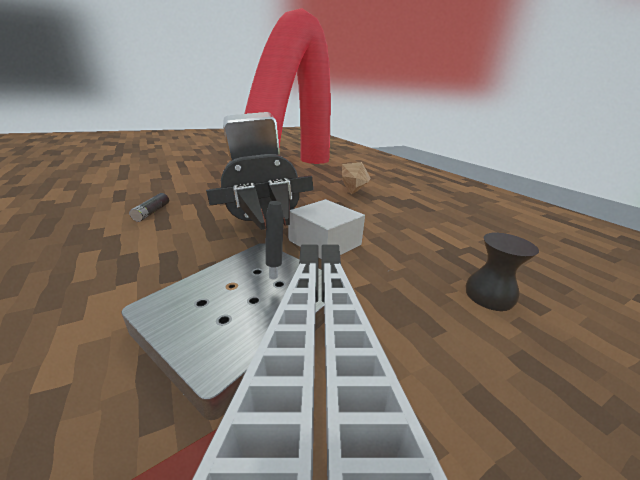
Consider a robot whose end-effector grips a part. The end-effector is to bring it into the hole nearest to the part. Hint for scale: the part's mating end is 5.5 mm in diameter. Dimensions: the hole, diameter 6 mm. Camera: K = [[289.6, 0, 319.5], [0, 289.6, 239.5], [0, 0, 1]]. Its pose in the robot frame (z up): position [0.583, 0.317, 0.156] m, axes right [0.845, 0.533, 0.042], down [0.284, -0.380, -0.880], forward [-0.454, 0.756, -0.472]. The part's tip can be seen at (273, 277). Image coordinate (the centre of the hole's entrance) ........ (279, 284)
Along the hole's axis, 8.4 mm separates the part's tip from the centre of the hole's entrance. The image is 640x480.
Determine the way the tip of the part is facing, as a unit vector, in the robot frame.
[-0.03, -0.05, -1.00]

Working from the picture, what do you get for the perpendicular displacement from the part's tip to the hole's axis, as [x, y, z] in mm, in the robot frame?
[0.1, 5.6, 0.0]

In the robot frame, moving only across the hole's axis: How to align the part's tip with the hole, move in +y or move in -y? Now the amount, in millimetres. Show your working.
Move right ≈ 3.7 mm, along [0.75, 0.66, 0.00]
Move away from the camera ≈ 4.1 mm, along [-0.66, 0.75, 0.00]
y: 3.7 × 0.66 + 4.1 × 0.75 = 5.5 mm
Answer: +y, 5.5 mm

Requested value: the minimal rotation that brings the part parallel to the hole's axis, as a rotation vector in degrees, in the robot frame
[3, -2, 0]

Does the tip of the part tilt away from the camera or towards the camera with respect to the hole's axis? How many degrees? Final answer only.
Towards, 1 deg

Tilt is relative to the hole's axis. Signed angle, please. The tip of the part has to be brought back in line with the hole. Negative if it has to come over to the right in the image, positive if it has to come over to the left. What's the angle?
-3°

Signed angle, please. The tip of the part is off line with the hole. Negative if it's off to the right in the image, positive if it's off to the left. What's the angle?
3°

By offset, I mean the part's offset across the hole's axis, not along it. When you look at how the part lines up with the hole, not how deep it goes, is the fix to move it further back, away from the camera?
Yes

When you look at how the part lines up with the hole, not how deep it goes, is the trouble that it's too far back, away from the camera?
No

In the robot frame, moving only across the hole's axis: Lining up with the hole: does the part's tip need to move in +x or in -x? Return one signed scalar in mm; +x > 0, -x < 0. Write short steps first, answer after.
Move right ≈ 3.7 mm, along [0.75, 0.66, 0.00]
Move away from the camera ≈ 4.1 mm, along [-0.66, 0.75, 0.00]
x: 3.7 × 0.75 + 4.1 × -0.66 = 0.1 mm
Answer: +0.1

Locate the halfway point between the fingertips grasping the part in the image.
(275, 224)

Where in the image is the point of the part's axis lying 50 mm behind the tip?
(275, 203)

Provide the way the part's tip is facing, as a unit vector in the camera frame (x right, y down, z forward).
[-0.09, 0.89, 0.45]

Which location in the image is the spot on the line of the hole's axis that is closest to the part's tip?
(279, 273)

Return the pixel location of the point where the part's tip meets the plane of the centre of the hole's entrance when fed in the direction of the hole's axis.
(273, 288)
